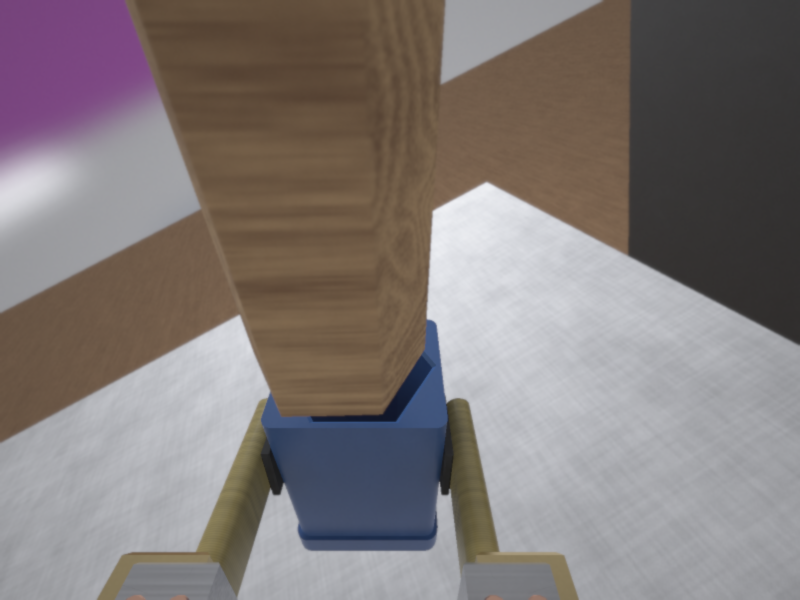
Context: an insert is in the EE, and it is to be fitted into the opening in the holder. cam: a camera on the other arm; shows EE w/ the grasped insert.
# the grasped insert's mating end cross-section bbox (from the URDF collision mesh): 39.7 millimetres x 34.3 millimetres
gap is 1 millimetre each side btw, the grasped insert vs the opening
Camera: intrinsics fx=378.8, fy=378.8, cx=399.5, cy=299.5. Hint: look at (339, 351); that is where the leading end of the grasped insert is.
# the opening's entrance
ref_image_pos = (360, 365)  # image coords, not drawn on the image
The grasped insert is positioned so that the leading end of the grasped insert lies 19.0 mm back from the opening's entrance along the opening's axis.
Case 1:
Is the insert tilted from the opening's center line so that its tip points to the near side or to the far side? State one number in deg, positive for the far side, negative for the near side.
+2
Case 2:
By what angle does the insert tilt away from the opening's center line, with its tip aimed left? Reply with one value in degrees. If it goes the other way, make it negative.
0
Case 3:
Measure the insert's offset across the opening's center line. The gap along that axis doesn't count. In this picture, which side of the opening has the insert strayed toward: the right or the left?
It has strayed toward the left.
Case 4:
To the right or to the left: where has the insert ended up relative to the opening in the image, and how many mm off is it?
To the left, 5 mm
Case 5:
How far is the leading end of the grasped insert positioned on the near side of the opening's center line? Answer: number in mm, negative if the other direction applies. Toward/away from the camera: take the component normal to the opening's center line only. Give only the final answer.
+12
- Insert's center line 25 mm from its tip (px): (326, 261)
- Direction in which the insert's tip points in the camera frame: [0.00, 0.77, 0.64]
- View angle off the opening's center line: 43°
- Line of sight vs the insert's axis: 43°
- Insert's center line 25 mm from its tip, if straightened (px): (327, 258)
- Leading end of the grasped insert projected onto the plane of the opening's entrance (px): (346, 402)
